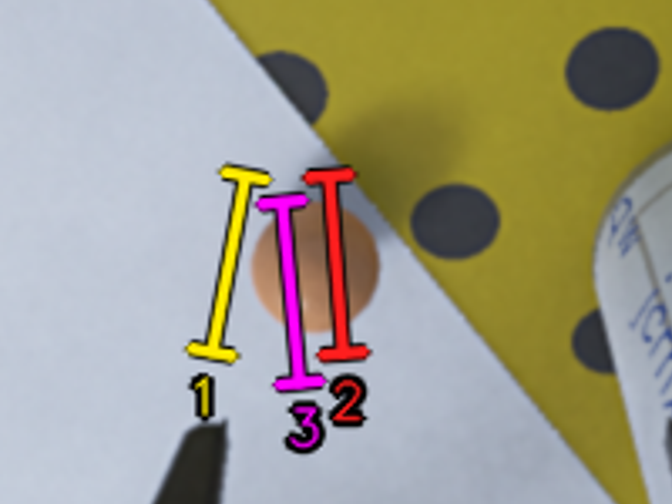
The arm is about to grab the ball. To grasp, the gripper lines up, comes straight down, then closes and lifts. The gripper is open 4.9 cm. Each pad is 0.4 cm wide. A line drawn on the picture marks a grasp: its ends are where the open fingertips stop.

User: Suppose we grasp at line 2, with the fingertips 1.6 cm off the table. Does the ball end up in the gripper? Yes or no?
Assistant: Yes
